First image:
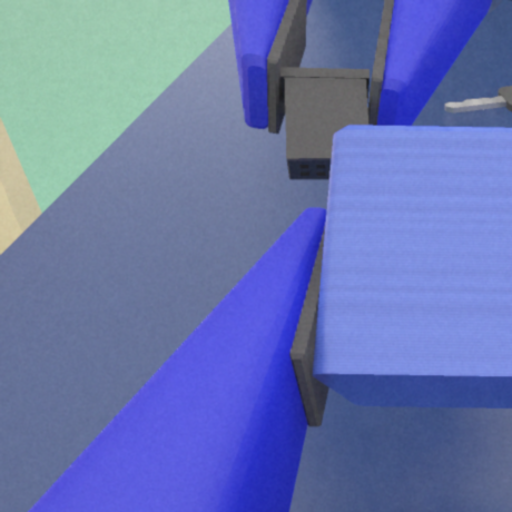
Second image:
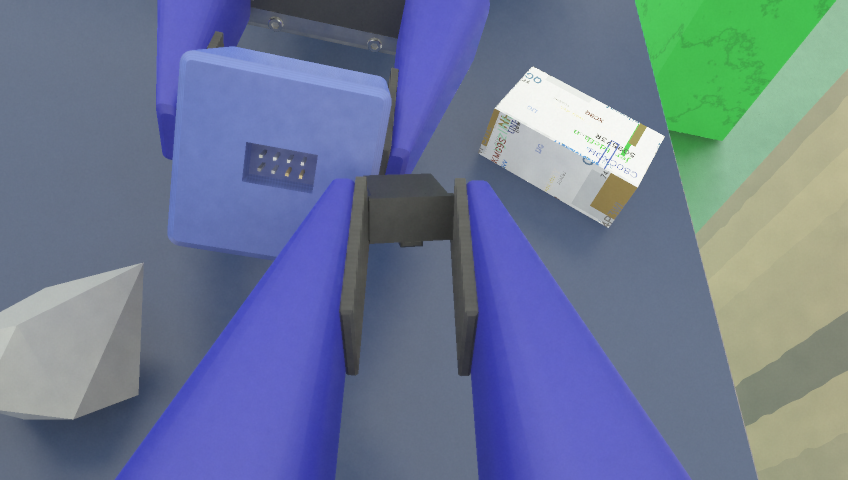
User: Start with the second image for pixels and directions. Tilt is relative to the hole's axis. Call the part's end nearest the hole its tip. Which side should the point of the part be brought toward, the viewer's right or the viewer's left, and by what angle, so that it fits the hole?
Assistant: The viewer's right, 7°

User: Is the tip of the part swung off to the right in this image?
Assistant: No.

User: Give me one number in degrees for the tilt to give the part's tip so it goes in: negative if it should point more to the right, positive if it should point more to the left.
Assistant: -7°

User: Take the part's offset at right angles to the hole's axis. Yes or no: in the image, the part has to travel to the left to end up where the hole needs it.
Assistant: Yes

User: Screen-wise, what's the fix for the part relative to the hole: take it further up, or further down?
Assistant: Take it further up on the screen.

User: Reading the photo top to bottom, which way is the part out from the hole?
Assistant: Toward the bottom

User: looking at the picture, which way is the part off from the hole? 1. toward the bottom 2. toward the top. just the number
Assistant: 1

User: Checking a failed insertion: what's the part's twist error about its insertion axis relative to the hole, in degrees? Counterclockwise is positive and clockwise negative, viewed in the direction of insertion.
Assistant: 11°

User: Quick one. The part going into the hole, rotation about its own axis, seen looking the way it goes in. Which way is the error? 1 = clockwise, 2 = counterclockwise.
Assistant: 2
